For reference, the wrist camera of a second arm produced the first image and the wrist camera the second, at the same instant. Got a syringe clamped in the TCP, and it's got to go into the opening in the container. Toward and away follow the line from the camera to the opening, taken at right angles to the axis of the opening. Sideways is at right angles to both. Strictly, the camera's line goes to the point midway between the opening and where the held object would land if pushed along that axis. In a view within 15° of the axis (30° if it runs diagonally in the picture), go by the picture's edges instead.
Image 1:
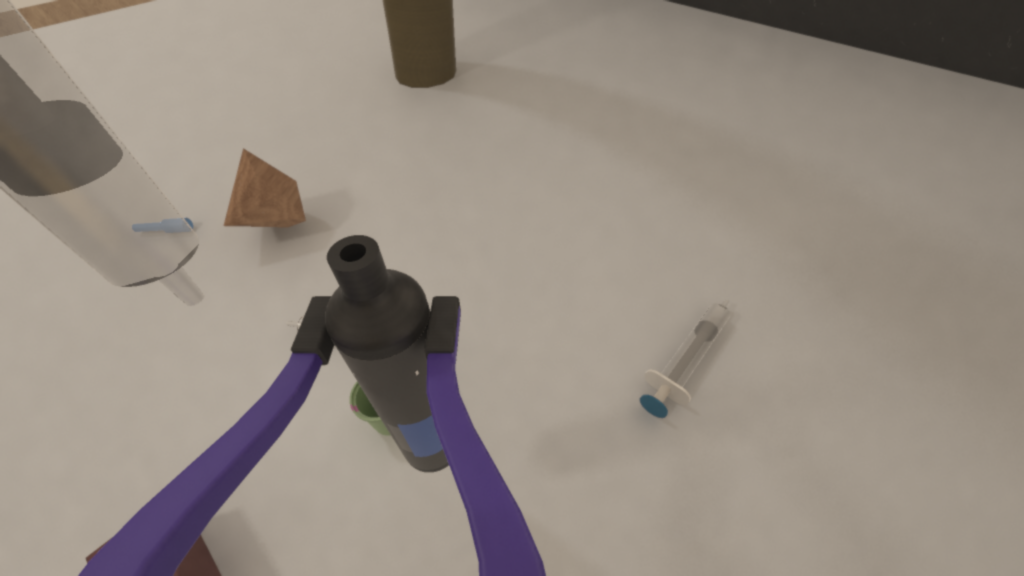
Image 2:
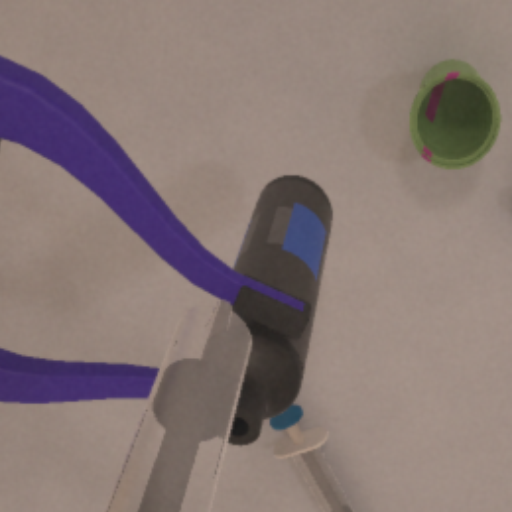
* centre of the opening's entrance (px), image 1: (352, 252)
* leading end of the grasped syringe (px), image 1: (194, 298)
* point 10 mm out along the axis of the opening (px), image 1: (336, 213)
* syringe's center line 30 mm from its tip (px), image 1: (51, 149)
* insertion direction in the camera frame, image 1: [0.00, 0.64, 0.77]
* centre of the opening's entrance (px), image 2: (237, 426)
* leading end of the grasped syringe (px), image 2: (223, 307)
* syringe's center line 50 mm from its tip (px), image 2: (169, 479)
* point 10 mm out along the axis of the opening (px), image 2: (229, 456)
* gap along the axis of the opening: 0 mm
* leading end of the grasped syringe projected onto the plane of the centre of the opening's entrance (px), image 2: (224, 306)
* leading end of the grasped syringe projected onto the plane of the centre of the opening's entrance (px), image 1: (195, 299)
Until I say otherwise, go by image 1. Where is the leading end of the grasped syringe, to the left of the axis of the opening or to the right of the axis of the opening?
left
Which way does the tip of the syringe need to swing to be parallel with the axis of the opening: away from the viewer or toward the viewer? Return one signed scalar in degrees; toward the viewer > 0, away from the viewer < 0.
-1
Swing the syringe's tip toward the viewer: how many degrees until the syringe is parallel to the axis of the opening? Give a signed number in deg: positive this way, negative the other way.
-1
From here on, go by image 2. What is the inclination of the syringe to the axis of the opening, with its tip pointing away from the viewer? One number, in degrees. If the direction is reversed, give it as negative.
1
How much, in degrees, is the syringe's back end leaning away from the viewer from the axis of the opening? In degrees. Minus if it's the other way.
-1
